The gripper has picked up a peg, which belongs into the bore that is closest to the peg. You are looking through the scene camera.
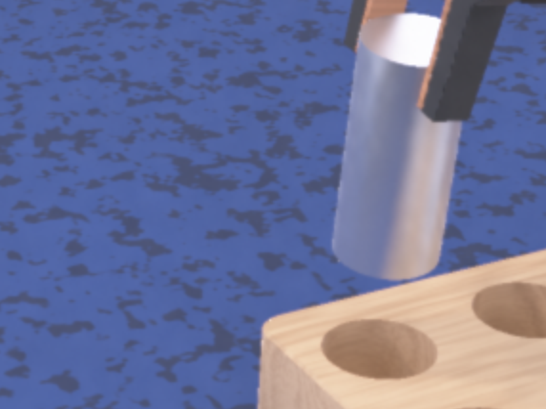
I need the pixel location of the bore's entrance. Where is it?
(379, 348)
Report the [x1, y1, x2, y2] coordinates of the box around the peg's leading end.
[332, 221, 439, 279]
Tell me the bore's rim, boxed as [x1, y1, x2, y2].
[321, 319, 437, 379]
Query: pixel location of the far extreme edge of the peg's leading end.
(388, 222)
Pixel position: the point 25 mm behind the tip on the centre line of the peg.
(399, 159)
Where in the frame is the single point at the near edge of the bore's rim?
(376, 379)
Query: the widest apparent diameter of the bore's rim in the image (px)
117
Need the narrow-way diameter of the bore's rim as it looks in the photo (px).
60
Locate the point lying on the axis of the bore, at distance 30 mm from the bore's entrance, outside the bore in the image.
(389, 240)
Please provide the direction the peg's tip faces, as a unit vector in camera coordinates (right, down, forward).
[-0.07, 0.82, 0.56]
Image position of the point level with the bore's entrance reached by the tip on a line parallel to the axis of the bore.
(376, 345)
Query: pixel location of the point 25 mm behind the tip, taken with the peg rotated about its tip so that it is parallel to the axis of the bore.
(394, 155)
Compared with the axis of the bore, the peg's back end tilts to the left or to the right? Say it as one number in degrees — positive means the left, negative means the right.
-3
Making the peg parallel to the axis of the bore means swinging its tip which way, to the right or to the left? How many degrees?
3° right
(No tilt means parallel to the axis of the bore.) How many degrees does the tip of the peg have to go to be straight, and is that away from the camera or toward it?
4°, toward the camera
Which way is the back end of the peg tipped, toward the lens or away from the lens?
Toward the lens
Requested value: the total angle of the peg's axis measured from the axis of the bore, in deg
5
